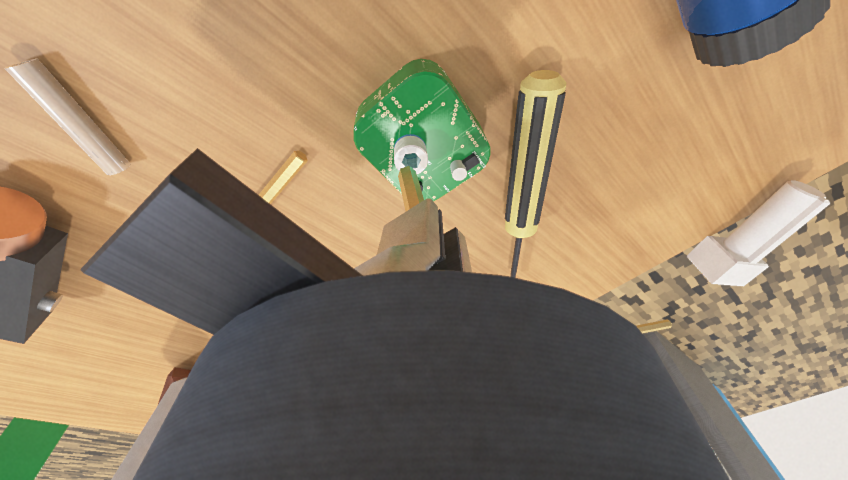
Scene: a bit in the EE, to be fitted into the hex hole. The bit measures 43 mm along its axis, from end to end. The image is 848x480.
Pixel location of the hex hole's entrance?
(411, 161)

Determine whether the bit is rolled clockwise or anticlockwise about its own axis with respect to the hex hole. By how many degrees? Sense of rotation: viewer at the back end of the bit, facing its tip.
Anticlockwise, 6 deg

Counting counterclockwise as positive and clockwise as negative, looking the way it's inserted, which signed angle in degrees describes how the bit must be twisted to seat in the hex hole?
-6°

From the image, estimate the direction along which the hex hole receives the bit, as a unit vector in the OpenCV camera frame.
[-0.08, -0.68, 0.73]

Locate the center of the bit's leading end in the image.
(406, 172)

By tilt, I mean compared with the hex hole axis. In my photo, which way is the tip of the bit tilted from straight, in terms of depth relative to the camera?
Toward the camera

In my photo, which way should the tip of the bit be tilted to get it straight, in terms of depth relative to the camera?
Away from the camera

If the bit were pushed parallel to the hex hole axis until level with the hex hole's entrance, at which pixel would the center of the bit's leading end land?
(406, 164)

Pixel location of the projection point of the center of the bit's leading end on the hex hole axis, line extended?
(412, 169)

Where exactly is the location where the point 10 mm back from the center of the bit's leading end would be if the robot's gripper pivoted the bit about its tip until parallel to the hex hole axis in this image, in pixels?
(408, 188)

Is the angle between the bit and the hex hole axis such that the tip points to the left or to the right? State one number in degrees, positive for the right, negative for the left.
-5

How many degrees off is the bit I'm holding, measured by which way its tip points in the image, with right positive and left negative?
-5°

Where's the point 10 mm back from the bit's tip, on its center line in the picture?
(410, 189)

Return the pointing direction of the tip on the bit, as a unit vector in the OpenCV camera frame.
[-0.18, -0.69, 0.70]

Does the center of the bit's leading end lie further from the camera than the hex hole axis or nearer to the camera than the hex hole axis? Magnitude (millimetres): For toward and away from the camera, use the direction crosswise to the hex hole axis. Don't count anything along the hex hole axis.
Further, 1 mm

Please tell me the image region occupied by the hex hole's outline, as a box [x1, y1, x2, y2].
[401, 152, 420, 169]

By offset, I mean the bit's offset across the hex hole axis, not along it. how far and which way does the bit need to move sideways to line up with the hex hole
2 mm right

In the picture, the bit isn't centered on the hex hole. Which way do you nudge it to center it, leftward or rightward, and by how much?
Rightward, 2 mm

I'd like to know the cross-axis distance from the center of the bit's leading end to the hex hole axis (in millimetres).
2 mm
